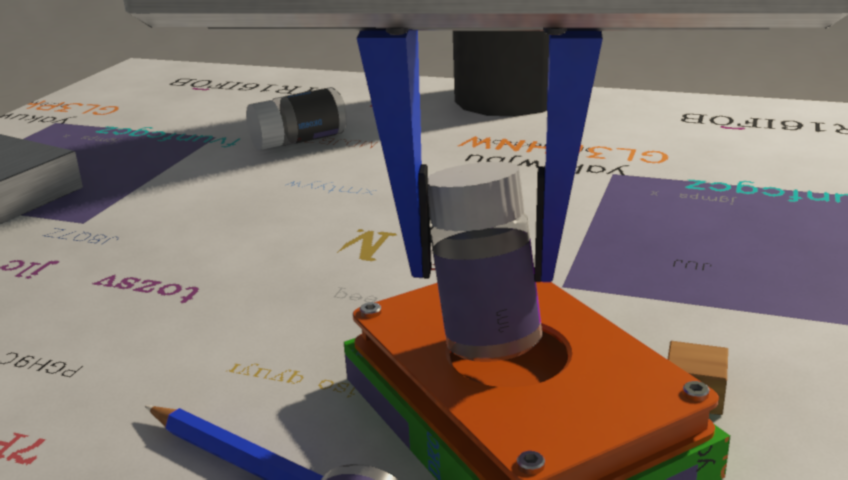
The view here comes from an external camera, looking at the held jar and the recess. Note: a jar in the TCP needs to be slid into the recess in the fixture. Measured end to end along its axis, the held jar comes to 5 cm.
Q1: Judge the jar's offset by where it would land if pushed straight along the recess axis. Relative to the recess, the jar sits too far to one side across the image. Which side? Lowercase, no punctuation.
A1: left
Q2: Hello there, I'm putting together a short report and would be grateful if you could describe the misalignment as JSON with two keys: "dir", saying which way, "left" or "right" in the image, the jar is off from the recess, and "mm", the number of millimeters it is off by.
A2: {"dir": "left", "mm": 4}
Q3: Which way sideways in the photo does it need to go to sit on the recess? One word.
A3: right
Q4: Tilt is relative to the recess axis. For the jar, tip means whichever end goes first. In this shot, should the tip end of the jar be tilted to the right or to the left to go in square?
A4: It should be tilted to the left.
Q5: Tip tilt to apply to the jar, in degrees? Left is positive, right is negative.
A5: +7°
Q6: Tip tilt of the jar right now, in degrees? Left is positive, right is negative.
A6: -7°
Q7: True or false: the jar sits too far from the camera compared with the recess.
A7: False
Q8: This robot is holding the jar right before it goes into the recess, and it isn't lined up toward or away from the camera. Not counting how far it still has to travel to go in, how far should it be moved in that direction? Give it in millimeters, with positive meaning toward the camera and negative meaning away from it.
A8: -2 mm
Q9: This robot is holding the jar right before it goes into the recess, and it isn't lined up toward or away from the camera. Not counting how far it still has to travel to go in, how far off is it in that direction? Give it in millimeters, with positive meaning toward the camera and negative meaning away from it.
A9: +2 mm
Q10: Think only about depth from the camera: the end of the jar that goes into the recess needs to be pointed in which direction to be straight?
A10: Away from the camera
